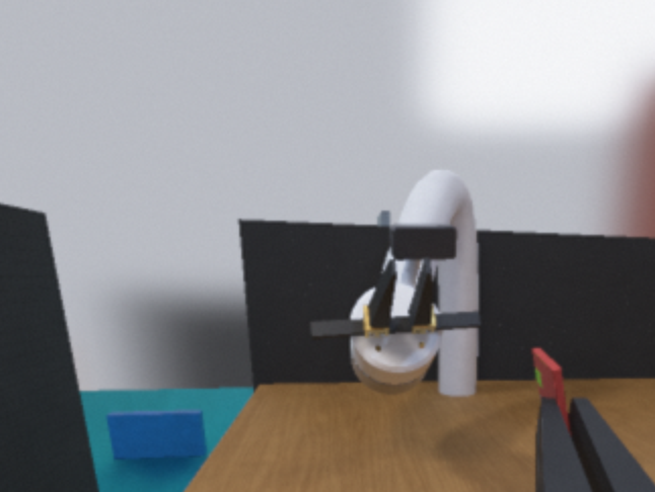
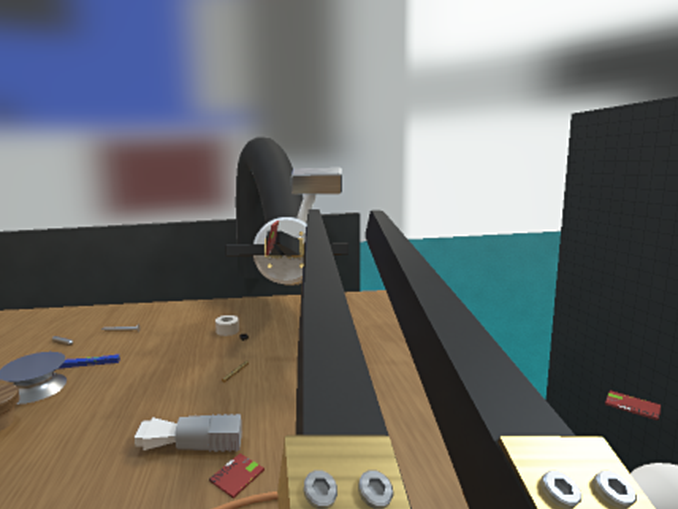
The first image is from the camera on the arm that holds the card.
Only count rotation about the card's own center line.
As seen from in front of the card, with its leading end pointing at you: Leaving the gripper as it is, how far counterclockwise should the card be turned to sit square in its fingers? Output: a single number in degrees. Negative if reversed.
13.5

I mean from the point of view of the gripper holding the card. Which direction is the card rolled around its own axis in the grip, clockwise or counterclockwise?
Counterclockwise

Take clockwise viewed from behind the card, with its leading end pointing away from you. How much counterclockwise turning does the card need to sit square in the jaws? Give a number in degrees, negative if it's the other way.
-13.5

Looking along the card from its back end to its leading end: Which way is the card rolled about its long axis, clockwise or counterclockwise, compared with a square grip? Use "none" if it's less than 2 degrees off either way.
Counterclockwise
